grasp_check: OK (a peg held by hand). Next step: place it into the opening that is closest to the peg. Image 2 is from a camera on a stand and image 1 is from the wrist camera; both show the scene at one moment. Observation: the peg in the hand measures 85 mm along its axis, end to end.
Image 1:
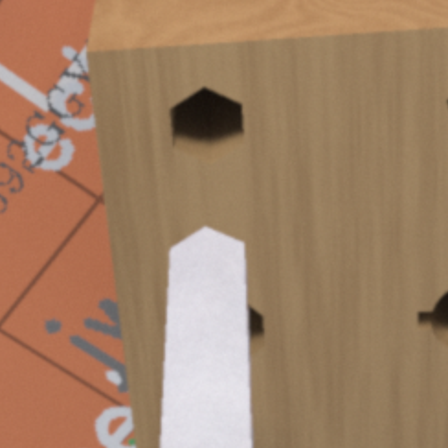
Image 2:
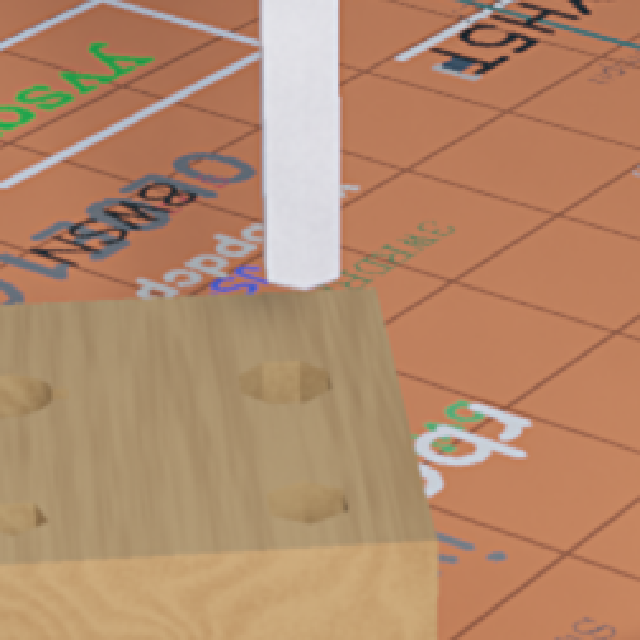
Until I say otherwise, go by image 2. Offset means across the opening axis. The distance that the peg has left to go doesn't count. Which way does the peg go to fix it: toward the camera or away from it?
Toward the camera, 5 mm.
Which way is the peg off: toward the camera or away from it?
Away from the camera, 5 mm.
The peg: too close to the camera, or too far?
Too far
